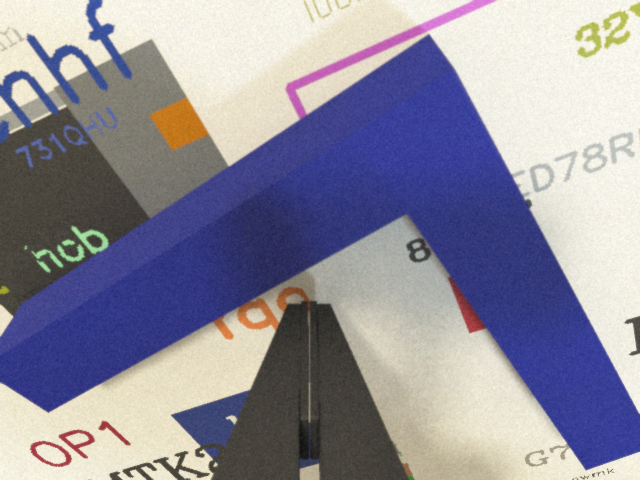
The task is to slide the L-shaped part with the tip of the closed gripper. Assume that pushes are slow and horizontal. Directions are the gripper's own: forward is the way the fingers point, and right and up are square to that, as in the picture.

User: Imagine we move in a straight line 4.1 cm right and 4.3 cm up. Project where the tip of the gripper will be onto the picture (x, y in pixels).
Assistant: (497, 172)

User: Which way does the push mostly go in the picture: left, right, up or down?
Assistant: right

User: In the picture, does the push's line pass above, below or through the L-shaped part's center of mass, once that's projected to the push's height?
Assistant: Through it

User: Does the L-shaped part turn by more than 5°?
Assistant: No.

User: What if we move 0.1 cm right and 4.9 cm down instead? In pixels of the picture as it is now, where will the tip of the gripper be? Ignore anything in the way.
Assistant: (311, 435)

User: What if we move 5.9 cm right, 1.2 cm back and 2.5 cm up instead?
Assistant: (580, 271)

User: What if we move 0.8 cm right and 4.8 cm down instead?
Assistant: (335, 432)

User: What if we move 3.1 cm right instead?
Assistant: (428, 319)
